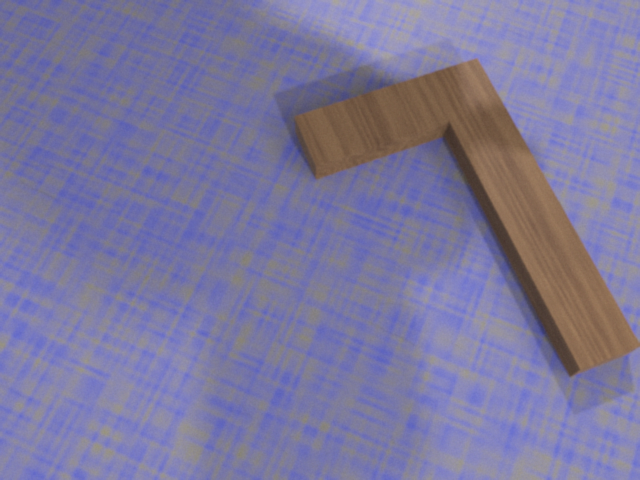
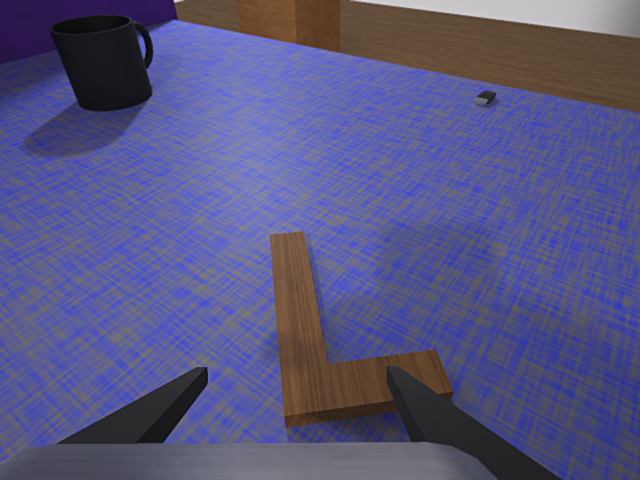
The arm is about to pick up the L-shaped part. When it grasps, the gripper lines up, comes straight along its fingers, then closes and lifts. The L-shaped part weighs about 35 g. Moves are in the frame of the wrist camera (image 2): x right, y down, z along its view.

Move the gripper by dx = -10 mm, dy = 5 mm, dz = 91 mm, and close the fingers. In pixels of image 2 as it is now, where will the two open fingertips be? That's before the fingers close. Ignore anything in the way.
(232, 332) and (343, 331)

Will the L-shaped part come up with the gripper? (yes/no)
yes
